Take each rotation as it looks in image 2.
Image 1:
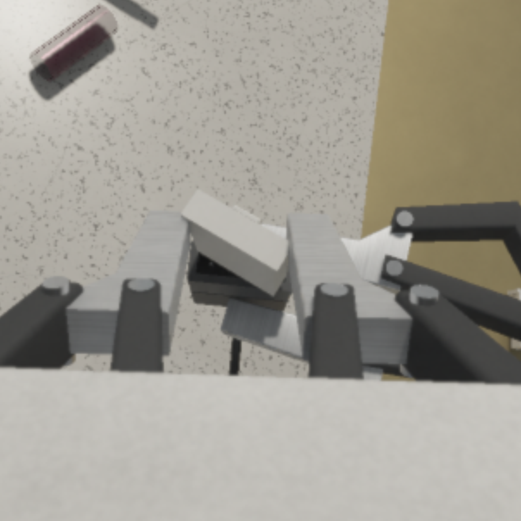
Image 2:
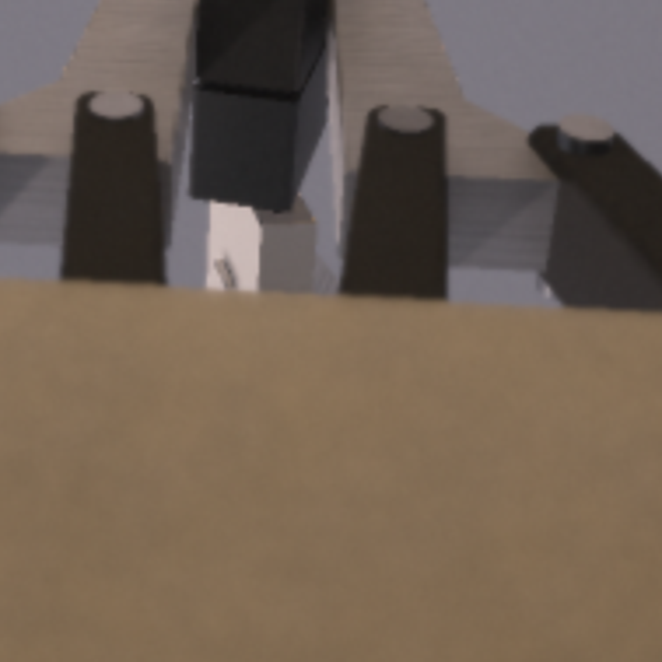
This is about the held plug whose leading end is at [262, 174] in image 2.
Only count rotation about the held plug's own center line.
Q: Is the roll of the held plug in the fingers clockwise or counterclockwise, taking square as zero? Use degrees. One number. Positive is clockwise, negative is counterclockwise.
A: -31

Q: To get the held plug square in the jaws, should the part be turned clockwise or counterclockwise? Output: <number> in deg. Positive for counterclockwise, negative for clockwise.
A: -31
